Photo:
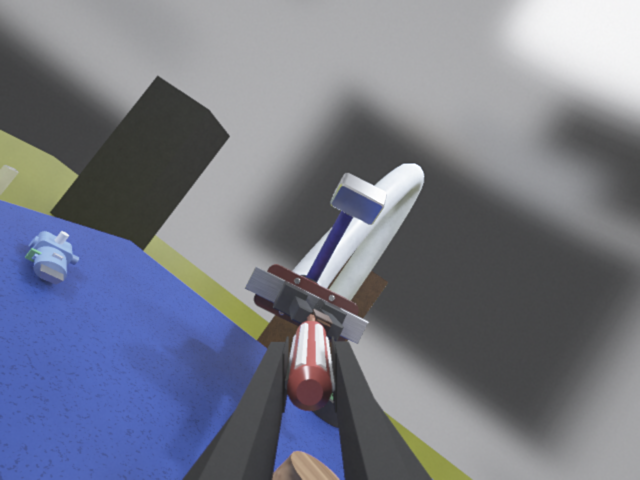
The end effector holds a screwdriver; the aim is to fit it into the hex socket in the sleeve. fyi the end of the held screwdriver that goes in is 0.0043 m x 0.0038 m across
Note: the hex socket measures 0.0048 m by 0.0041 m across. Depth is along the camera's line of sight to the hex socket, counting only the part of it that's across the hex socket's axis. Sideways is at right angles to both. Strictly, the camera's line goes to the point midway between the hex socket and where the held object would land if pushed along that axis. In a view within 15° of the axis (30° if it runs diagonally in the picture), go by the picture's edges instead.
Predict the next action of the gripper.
Tilt the screwdriver's tail end 4° to the right and 5° further from the camera, pivoting on its tip. Turn it 16° clockwise, as seen from its tail end. Move the screwdriver 3.0 mm to the right and 10.1 mm further from the camera. Then guide it straight in.
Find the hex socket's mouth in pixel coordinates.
(321, 329)
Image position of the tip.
(311, 317)
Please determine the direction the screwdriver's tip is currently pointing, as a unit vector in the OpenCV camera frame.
[-0.02, -0.01, 1.00]
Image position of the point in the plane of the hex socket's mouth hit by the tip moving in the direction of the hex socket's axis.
(310, 316)
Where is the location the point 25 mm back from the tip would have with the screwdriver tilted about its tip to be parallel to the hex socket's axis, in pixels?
(315, 329)
